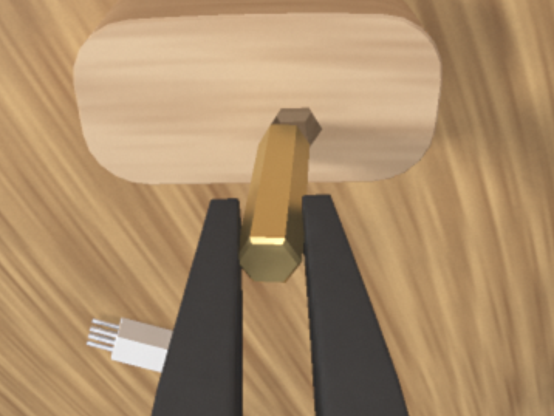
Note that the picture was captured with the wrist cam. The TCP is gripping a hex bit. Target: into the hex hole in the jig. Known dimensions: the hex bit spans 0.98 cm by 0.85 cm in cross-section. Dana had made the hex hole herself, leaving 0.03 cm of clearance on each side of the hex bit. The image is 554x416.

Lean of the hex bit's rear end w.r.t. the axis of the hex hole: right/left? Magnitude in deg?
Left, 5°
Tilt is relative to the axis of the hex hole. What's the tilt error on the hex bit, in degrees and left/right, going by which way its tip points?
5° right
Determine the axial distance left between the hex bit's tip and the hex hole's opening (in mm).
1.7 mm
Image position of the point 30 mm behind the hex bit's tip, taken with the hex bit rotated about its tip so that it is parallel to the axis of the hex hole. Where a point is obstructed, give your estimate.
[288, 243]
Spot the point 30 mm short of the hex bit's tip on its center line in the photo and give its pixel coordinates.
[270, 243]
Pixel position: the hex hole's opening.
[295, 129]
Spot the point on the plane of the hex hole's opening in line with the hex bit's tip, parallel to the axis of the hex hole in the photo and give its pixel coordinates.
[284, 138]
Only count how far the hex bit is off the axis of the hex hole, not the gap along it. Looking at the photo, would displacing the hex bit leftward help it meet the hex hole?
No
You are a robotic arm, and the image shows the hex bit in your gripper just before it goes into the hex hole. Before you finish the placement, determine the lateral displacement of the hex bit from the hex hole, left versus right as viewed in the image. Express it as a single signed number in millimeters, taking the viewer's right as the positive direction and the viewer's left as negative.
-2.2 mm
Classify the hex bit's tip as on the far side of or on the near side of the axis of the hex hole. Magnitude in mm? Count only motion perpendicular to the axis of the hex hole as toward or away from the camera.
Far side, 1.9 mm
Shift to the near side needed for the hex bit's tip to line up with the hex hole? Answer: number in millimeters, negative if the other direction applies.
1.9
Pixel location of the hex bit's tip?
[284, 143]
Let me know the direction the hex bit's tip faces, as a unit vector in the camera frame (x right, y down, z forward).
[0.12, -0.58, 0.81]
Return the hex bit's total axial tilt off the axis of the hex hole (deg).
5°
